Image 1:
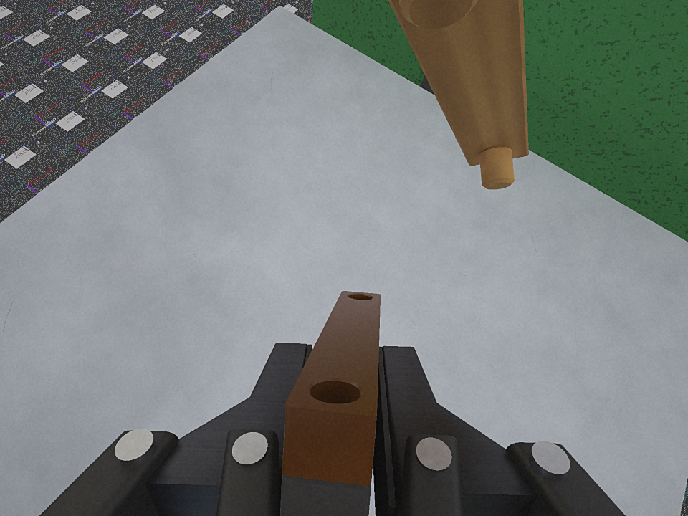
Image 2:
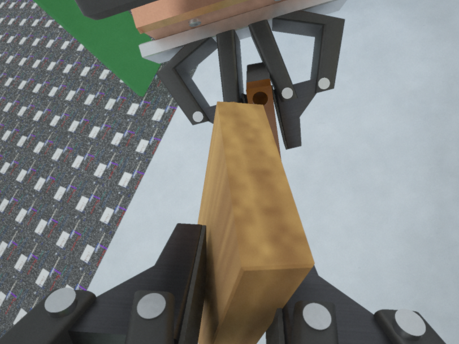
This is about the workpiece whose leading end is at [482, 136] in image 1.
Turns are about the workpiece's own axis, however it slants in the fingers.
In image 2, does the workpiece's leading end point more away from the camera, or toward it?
Away
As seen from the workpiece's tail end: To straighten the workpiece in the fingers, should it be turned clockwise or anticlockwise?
Anticlockwise
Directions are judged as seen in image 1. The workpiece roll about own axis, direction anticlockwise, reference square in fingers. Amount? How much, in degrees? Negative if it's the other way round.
8.7
